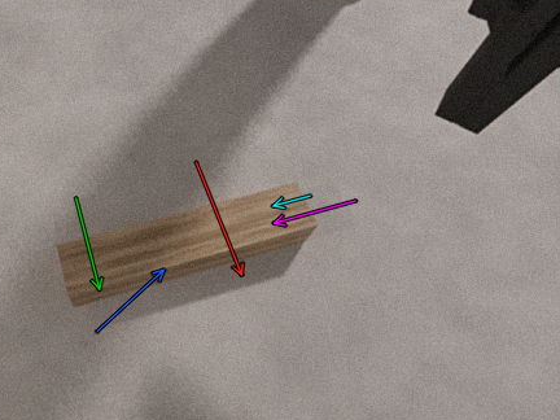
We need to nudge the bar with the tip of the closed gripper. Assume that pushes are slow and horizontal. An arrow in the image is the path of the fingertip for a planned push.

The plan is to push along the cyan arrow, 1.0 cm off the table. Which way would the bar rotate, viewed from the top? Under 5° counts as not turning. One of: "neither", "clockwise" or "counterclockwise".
neither
